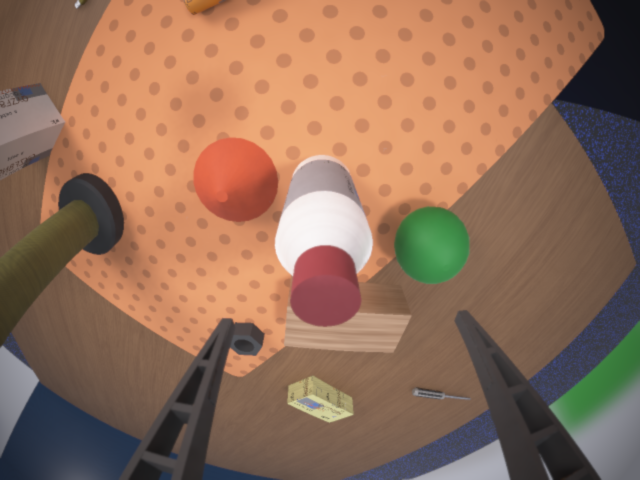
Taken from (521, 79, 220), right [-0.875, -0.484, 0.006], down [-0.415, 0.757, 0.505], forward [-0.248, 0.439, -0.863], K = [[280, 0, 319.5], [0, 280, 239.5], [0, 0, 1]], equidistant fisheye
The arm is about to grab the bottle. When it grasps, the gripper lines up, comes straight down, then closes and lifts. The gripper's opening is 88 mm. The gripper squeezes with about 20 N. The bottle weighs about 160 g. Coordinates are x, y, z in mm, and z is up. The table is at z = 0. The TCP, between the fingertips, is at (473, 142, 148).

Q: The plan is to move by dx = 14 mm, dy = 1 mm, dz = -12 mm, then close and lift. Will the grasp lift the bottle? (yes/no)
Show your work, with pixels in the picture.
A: Open fingertips: (209, 291) and (422, 288)
Their height above the table: 137 mm
Way in: clear.
The fingers overlap it by 3 mm from their tips.
Width at the pads: 27 mm
Once gripped, the pads press on it head-on.
Weight: about 160 g
Center of mass: (322, 215), 3 mm horizontally from the middle of where it's gripped
The pads can hold that.
Answer: yes

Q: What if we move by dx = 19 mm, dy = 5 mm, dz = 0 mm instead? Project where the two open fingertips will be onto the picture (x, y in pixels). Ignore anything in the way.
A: (185, 311) and (414, 311)

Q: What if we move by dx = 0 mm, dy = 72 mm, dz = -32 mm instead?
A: (213, 349) and (352, 352)

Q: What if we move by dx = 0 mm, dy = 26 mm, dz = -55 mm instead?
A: (242, 281) and (391, 278)

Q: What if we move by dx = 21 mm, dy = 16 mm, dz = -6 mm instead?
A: (182, 314) and (389, 316)
